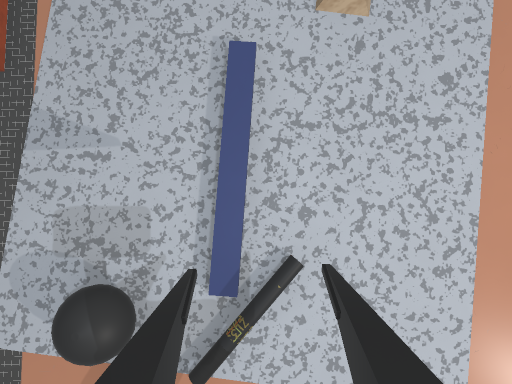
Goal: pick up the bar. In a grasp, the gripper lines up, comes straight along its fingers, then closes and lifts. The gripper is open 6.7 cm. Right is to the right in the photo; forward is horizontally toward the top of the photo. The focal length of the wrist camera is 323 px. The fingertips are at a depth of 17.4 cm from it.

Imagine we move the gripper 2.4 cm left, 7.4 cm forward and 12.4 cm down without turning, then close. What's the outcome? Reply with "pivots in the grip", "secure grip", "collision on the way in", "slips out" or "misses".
secure grip

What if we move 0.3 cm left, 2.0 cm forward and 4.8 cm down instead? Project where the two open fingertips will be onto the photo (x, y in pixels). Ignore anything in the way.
[206, 231] and [302, 228]

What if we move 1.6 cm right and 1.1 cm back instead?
[226, 292] and [351, 288]

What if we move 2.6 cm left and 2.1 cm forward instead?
[150, 232] and [273, 228]

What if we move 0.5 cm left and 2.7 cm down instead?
[197, 264] and [305, 260]

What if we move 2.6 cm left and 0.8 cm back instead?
[147, 287] and [272, 282]

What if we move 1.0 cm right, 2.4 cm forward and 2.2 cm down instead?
[221, 226] and [330, 222]

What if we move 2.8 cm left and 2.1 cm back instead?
[144, 311] and [270, 307]

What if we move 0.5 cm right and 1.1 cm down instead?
[210, 268] and [326, 264]
